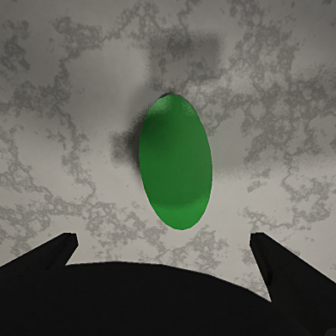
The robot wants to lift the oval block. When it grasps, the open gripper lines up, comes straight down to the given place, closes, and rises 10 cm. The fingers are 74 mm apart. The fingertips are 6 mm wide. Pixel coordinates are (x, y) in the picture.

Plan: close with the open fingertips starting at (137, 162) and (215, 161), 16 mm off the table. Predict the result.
It's held firmly, and lifts cleanly.
